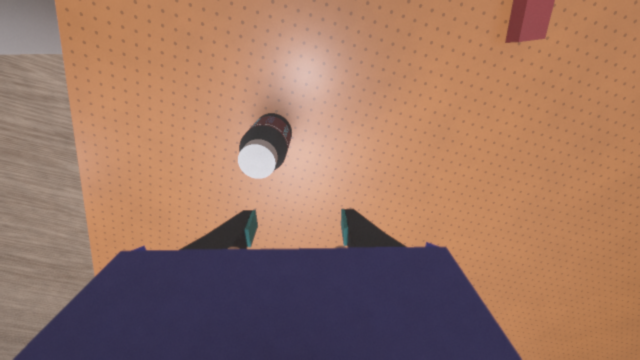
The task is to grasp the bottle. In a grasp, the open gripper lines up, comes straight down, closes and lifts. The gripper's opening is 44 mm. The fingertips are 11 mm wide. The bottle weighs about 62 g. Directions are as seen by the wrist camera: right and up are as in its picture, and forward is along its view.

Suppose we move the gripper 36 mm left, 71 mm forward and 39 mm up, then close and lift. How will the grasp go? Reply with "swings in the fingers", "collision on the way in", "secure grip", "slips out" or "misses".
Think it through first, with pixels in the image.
Open fingertips: [234, 156] and [289, 156]
Their height above the table: 66 mm
Way in: clear.
The fingers overlap it by 15 mm from their tips.
Width at the pads: 28 mm
Once gripped, the pads press on it head-on.
Weight: about 62 g
Center of mass: [267, 143], 1 mm horizontally from the middle of where it's gripped
The pads can hold that.
Answer: secure grip

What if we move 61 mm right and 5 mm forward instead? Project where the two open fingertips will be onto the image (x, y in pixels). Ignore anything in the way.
[371, 216] and [452, 215]

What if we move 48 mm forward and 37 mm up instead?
[273, 156] and [335, 155]

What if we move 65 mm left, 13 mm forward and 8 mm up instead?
[151, 200] and [227, 200]

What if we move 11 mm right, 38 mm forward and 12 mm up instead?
[288, 191] and [352, 190]

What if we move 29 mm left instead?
[202, 217] and [286, 216]

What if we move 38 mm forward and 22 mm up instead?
[271, 176] and [336, 176]

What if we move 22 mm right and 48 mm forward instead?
[304, 207] and [365, 206]
